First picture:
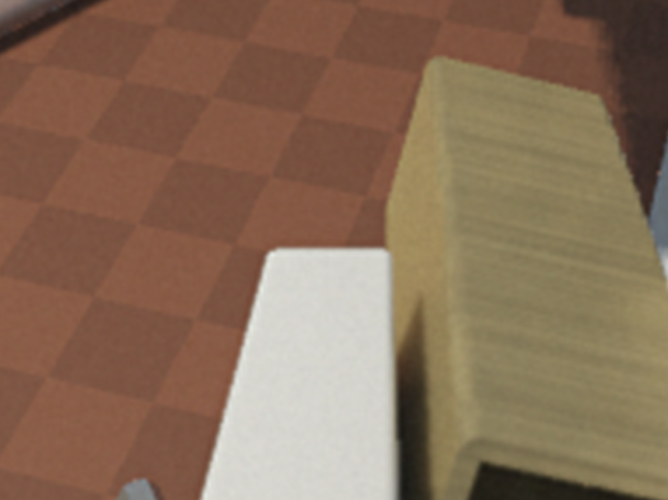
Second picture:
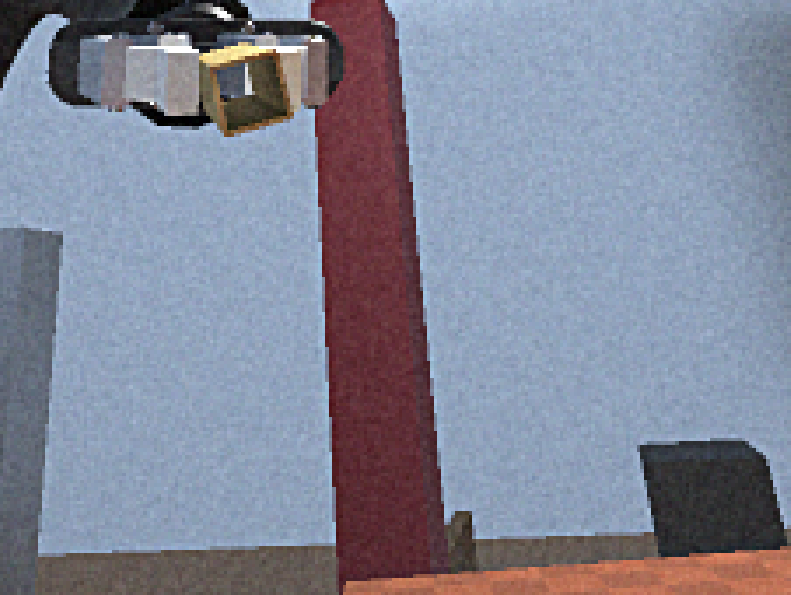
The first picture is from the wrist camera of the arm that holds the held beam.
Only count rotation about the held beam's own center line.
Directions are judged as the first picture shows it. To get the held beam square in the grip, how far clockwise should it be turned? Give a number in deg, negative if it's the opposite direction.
-14

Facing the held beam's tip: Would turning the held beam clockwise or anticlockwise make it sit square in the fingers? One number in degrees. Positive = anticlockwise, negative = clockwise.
-14
